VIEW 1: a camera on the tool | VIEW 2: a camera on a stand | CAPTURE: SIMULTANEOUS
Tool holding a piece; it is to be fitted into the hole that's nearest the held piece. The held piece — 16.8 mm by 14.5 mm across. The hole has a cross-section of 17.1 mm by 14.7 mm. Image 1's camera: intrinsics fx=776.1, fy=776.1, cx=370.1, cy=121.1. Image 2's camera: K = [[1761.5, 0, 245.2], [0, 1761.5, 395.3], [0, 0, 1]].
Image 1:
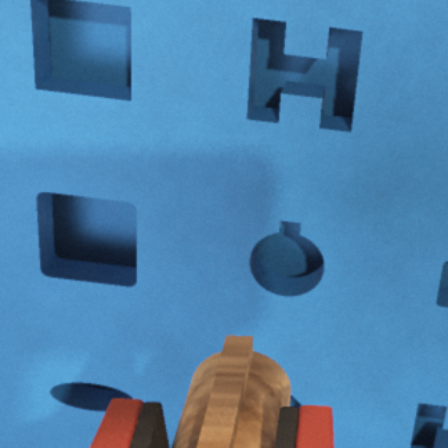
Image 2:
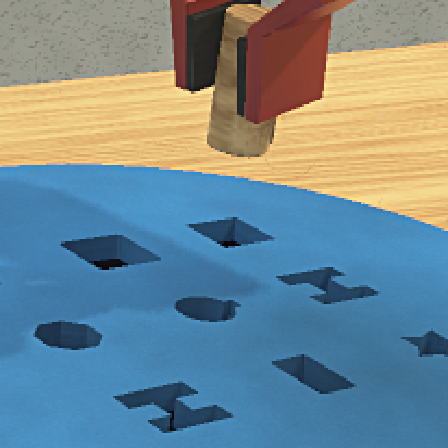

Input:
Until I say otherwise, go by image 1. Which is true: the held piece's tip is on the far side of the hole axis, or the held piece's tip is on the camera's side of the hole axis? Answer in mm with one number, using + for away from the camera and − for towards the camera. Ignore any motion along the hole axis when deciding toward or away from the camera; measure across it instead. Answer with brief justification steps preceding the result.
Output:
Image 1: leading end at (241, 387), hole at (286, 264)
Image 2: leading end at (237, 146), hole at (205, 308)
Let g be the gap along the axis, d the offset away from image 1's camera, and s the offset to the right in image 1
s ≈ -2.0 mm
In image 1 it looks 18.6 mm out along the axis: 0.56 g + 0.83 d + 0.01 s = 18.6
In image 2 it looks 38.0 mm out along the axis: 0.92 g - 0.2 d - 0.32 s = 38.0
Solving: g = 39.7 mm, d = -4.3 mm
=> -4.3

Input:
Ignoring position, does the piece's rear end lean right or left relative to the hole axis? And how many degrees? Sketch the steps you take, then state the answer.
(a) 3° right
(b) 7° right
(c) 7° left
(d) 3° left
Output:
Leading end at (241, 387)
10 mm back along its center line: (230, 440)
If it were straight, that would be at (227, 439)
The difference has a component of 3.4 px right
At about 7.48 px/mm, that's 3.4 / 7.48 = 0.5 mm
Its rear end leans asin(0.5 / 10) = 3° that way, so its leading end points left
=> a

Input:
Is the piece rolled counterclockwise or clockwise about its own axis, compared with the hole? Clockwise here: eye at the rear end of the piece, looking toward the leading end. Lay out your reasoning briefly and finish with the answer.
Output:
Across its leading end, its midline runs from (192, 386) to (290, 389)
Matched to the hole, that would run from (192, 383) to (290, 392)
So it's rolled about 4° counterclockwise
=> Counterclockwise

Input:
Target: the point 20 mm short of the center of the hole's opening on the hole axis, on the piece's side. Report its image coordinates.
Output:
(270, 329)

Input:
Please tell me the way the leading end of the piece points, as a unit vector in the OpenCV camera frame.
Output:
[0.00, -0.39, 0.92]

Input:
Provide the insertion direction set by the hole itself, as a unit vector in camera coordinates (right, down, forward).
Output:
[0.04, -0.38, 0.92]

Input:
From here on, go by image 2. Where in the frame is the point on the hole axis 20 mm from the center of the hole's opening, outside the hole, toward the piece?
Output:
(215, 229)

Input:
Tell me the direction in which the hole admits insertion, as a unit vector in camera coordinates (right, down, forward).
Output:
[-0.13, 0.90, 0.42]

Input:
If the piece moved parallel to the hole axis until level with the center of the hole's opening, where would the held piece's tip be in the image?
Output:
(216, 304)

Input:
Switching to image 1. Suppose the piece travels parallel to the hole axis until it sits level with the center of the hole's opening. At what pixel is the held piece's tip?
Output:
(281, 244)
